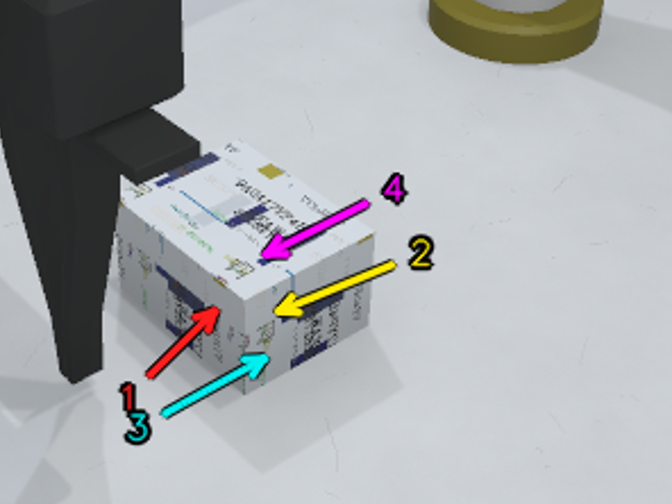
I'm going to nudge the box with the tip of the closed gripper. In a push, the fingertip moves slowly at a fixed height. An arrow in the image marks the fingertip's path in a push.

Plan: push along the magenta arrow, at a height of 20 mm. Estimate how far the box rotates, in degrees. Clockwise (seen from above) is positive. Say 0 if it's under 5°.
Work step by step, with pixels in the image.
The push goes from (365, 203) to (266, 254).
In the image, it goes mostly left.
The center of mass is at (241, 261). Projected to the push's height, it's at (242, 266).
The push's line passes through the center of mass.
Pushing left, through the center of mass, slides it with almost no turn.
Answer: 0
